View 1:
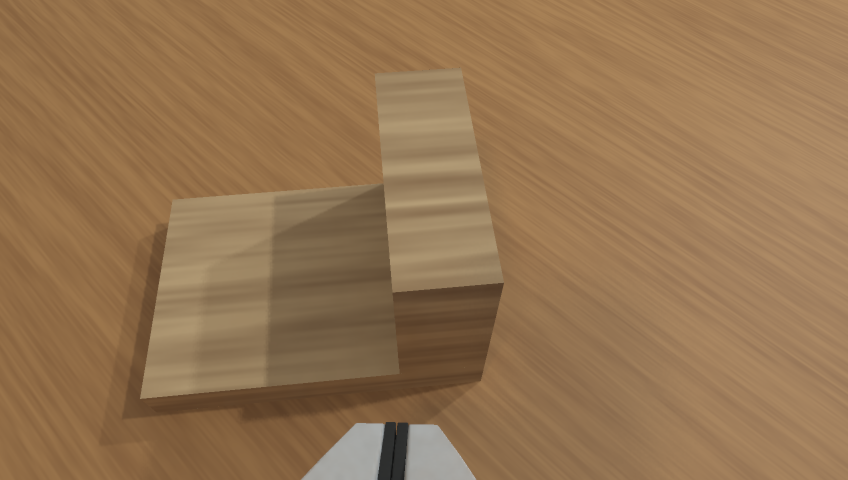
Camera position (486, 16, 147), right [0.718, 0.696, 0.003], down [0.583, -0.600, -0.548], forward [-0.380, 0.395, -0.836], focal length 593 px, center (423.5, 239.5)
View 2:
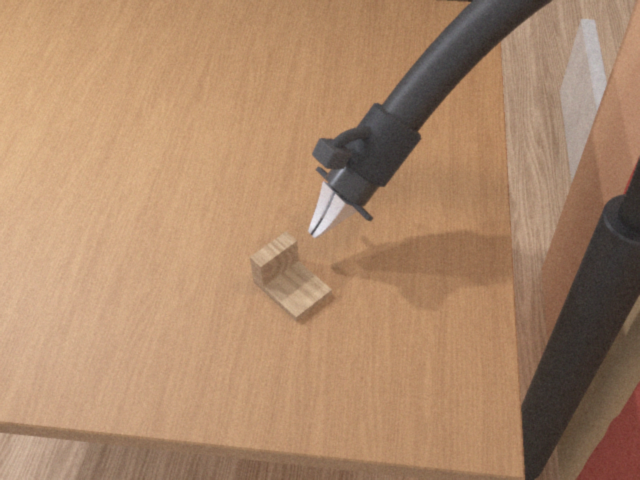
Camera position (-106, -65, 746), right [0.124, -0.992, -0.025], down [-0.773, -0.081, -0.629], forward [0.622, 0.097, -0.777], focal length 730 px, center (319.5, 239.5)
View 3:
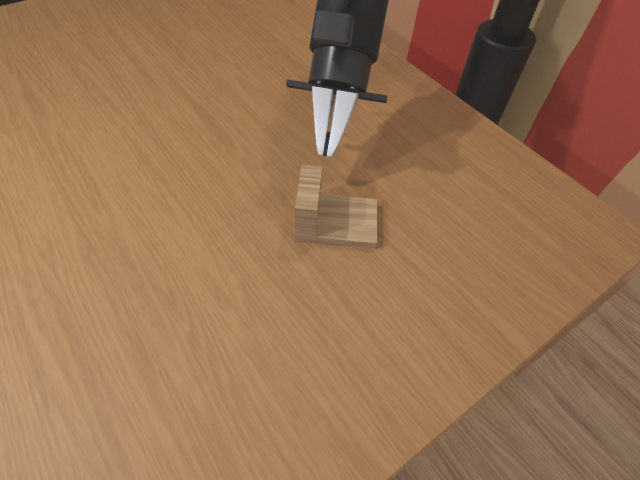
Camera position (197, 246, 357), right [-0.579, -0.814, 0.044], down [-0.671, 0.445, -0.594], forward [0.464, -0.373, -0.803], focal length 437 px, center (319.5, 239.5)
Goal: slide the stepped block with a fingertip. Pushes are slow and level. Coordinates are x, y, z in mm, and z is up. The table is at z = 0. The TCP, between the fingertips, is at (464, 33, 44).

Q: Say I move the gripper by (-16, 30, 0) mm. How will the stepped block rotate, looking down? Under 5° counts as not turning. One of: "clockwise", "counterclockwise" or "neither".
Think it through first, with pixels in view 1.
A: The push goes from (396, 436) to (448, 273).
In view 1, it goes mostly up.
The center of mass is at (369, 255). Projected to the push's height, it's at (361, 195).
The push's line passes right of the center of mass.
Pushing up, right of the center of mass, turns it counterclockwise.
Answer: counterclockwise
